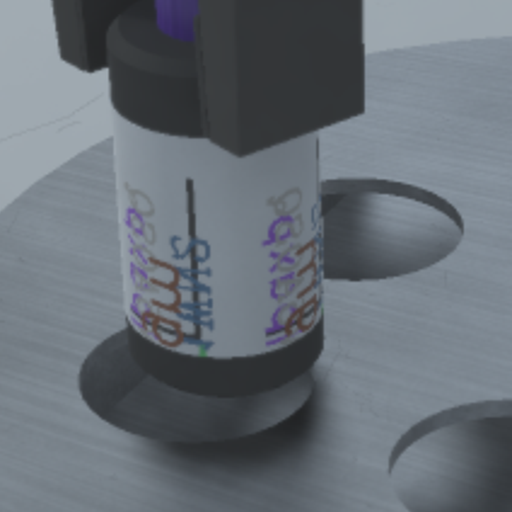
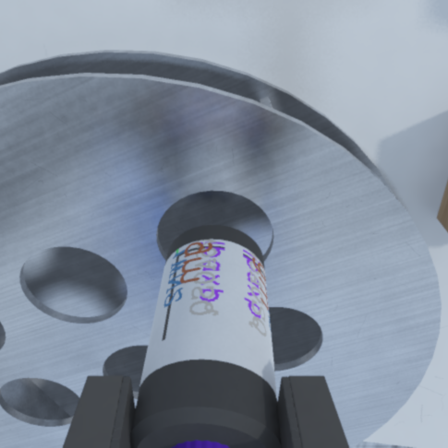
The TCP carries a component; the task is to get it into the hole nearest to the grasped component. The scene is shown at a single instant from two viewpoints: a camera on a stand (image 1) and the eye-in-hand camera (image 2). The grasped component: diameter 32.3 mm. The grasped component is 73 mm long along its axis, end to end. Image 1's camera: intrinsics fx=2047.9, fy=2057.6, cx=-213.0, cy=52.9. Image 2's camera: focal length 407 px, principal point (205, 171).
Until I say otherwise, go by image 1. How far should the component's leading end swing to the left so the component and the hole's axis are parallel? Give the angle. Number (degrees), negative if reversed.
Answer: -1

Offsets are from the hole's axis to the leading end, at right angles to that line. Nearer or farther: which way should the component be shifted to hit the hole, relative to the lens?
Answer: Nearer

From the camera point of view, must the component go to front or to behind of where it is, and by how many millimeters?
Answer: To front, 3.6 mm

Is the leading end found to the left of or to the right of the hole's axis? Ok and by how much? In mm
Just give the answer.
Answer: right, 5.2 mm
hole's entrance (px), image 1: (195, 374)
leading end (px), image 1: (225, 348)
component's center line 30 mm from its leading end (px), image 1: (217, 192)
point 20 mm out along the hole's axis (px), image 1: (187, 270)
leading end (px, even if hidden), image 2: (215, 259)
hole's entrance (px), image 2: (214, 239)
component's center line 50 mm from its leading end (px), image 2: (206, 409)
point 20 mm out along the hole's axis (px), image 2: (214, 284)
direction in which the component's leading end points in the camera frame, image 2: [0.06, -0.50, 0.86]
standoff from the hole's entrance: 2.6 mm
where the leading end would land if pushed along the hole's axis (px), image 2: (215, 254)
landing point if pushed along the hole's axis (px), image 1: (226, 361)

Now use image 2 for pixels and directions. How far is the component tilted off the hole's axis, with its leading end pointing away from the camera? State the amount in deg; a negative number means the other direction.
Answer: 0
